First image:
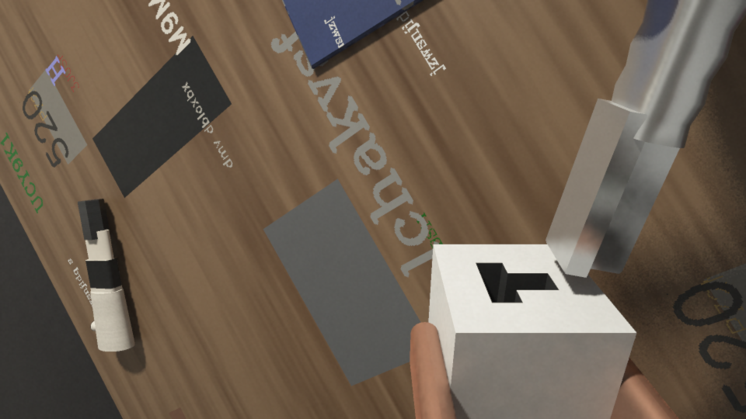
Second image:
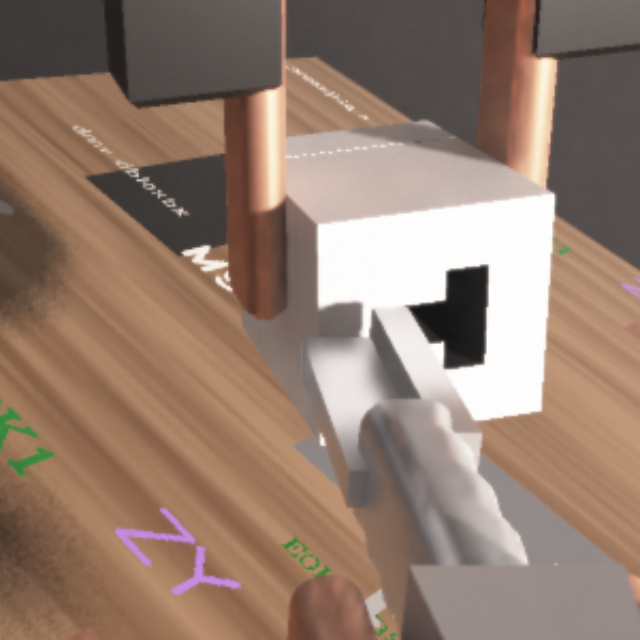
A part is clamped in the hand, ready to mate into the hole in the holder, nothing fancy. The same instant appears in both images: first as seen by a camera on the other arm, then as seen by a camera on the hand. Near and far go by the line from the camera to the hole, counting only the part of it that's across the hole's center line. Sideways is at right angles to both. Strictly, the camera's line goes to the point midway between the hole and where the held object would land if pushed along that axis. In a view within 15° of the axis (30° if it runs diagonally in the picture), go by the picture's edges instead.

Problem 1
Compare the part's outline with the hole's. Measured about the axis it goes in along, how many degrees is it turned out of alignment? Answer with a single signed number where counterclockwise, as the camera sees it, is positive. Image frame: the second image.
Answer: -4 degrees

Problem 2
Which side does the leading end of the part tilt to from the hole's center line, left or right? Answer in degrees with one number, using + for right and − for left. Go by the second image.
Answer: +7

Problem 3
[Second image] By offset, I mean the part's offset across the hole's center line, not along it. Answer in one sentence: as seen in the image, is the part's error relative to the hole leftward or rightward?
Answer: Its error is leftward.

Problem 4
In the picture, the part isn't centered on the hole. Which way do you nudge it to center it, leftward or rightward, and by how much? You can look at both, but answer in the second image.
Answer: Rightward, 7.6 mm
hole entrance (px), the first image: (518, 281)
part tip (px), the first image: (584, 262)
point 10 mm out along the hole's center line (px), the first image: (527, 222)
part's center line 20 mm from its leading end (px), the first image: (639, 133)
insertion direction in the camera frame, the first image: [0.00, 0.92, 0.40]
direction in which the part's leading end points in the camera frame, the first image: [-0.16, 0.90, 0.40]
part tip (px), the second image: (350, 352)
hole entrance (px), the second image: (434, 322)
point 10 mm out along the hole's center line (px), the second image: (482, 368)
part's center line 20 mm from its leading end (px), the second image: (402, 467)
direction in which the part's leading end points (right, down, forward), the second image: [-0.01, -0.36, 0.93]
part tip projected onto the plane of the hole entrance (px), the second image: (339, 338)
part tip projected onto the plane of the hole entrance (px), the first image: (580, 280)

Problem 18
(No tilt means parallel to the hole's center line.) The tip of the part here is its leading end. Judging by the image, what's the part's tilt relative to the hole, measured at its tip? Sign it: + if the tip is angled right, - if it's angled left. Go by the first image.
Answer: -8°

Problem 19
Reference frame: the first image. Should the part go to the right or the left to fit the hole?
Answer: It should go to the left.
